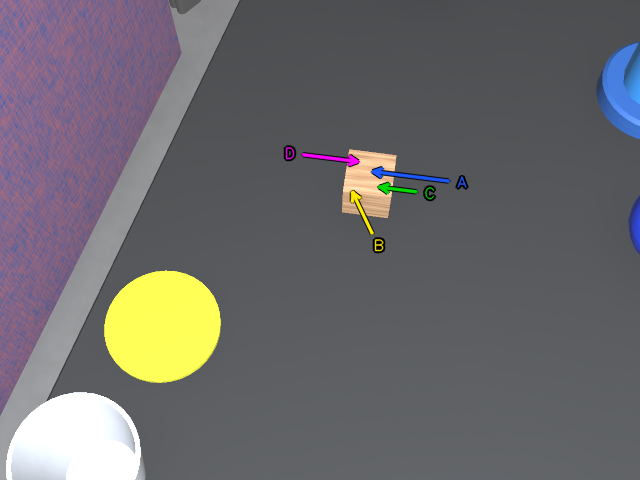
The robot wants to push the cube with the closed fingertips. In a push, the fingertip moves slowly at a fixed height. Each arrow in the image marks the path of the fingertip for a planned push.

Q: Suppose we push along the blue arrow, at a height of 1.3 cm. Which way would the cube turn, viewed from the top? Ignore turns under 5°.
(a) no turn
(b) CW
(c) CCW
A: c
